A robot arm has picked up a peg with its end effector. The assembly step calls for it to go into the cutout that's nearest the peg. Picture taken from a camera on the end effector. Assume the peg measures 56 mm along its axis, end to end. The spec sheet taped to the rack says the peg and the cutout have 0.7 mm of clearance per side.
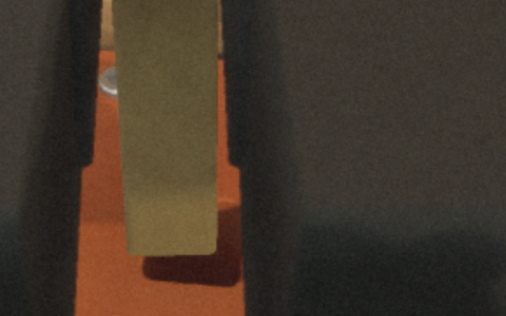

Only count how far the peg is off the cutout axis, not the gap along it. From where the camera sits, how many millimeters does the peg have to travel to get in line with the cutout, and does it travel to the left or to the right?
2 mm, to the right
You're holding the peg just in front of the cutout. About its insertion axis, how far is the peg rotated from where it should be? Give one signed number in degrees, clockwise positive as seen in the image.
-5.9°
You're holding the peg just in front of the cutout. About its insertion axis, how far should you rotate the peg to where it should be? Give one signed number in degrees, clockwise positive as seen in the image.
+5.9°
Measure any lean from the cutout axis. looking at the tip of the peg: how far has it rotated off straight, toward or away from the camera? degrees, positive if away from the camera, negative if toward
-3.5°
